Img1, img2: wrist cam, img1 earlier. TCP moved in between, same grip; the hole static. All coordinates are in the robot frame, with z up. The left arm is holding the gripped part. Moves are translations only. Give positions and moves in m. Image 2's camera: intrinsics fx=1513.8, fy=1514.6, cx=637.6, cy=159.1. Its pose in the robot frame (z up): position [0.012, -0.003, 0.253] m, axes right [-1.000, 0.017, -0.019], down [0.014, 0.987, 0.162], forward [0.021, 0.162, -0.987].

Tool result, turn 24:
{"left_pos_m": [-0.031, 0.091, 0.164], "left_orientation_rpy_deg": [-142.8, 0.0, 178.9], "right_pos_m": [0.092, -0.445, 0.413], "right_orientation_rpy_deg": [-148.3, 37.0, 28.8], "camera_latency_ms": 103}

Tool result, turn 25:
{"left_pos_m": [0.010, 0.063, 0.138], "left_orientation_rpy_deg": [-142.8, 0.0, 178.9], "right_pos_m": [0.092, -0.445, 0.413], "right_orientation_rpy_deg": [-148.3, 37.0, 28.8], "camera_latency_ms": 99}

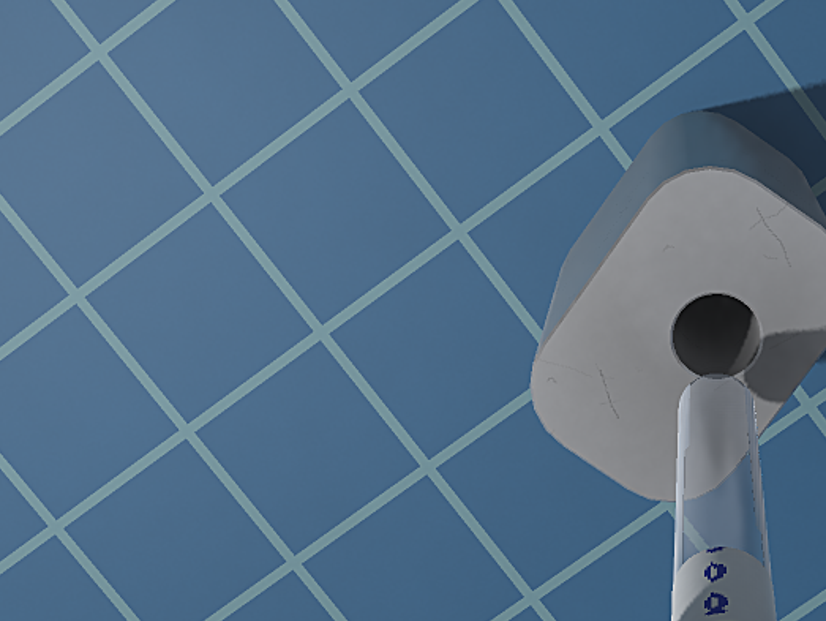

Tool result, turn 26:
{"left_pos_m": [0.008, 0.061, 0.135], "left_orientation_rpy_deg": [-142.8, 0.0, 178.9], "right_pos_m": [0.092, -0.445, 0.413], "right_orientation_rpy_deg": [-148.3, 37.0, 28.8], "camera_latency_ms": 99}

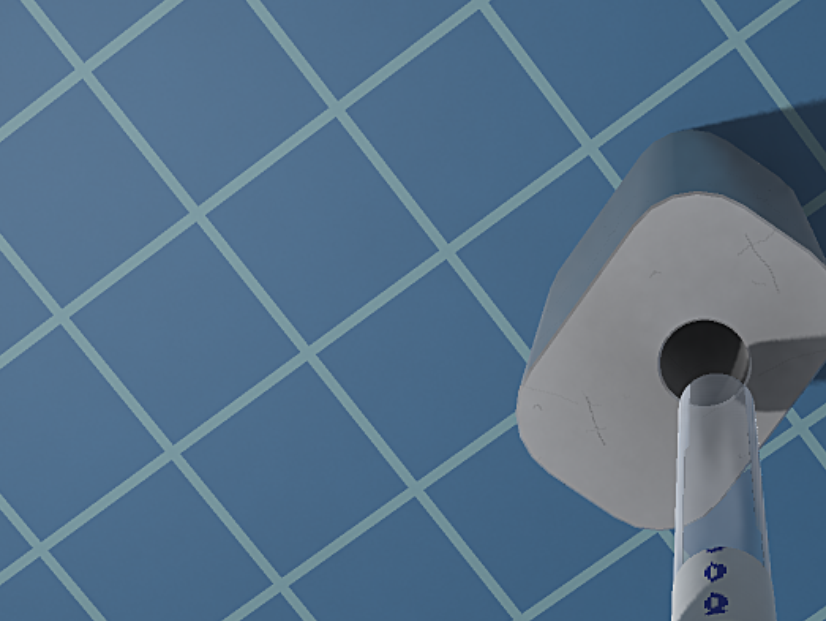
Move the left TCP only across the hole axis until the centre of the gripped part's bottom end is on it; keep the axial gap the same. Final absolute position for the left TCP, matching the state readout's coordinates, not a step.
[0.009, 0.058, 0.135]
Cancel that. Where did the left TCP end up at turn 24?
[-0.031, 0.091, 0.164]
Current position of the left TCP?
[0.008, 0.061, 0.135]
